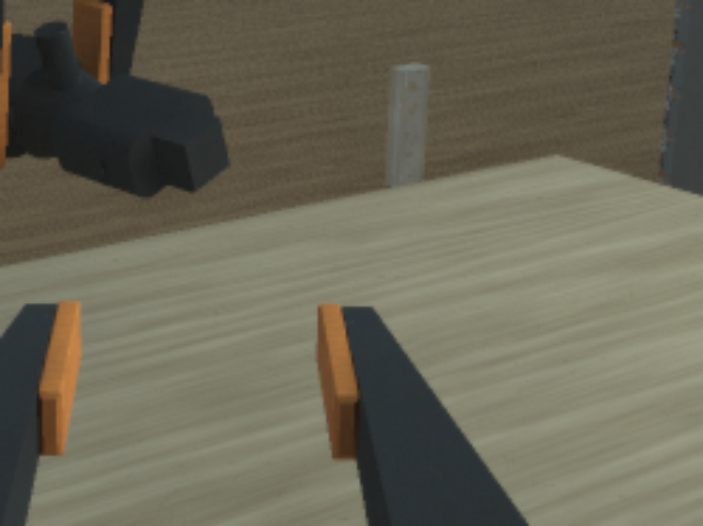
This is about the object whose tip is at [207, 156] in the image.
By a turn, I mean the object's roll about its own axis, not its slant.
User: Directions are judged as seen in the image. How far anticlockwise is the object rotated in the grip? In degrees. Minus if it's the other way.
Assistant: +19
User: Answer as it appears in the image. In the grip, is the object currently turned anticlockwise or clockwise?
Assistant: anticlockwise
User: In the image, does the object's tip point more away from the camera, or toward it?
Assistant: toward
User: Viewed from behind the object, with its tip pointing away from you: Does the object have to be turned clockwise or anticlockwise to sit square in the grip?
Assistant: anticlockwise
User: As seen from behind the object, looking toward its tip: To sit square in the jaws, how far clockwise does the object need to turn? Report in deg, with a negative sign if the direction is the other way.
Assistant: -19
